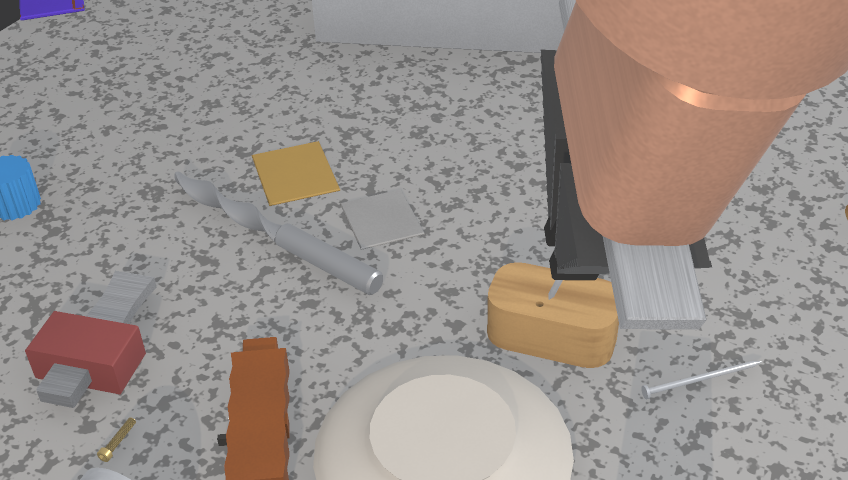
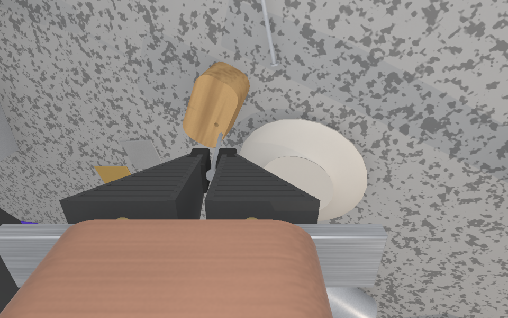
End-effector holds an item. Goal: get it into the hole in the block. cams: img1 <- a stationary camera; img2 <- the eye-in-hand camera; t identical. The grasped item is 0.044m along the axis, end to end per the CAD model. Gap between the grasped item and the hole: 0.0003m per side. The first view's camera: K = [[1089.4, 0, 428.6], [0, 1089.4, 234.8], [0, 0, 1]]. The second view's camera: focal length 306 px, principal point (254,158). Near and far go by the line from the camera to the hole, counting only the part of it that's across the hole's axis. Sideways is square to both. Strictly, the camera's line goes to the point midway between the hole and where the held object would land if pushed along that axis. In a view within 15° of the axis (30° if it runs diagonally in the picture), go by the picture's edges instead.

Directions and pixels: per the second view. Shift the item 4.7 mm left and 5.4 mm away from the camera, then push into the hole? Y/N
No. Tilt the item's back end 9° left and 18° away from the camera, pivoting on its tip. Then make that move, and push it straight in.
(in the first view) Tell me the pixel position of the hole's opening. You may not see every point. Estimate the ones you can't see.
(539,304)
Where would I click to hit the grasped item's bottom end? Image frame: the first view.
(549,299)
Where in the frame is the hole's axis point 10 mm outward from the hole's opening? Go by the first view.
(540,283)
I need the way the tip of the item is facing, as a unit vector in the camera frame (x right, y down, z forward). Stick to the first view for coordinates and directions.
[-0.16, 0.53, 0.84]
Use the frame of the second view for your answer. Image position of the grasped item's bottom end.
(221,132)
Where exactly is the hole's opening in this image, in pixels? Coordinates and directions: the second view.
(216,124)
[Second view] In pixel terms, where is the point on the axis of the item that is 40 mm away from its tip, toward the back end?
(212,170)
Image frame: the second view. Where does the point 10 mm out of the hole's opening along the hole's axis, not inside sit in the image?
(208,134)
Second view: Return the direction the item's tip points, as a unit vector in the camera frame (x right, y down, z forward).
[0.00, -0.48, 0.88]
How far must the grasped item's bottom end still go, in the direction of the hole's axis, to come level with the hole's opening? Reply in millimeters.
8.8 mm
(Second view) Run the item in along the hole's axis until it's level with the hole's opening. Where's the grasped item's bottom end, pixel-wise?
(227,124)
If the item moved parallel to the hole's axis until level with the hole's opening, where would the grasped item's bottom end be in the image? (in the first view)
(547,318)
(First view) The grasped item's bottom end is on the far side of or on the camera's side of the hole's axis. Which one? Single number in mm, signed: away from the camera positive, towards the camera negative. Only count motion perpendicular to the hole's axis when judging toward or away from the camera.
-6.5
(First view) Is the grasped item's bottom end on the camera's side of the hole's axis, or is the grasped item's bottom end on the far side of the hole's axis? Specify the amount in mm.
camera's side, 6.5 mm
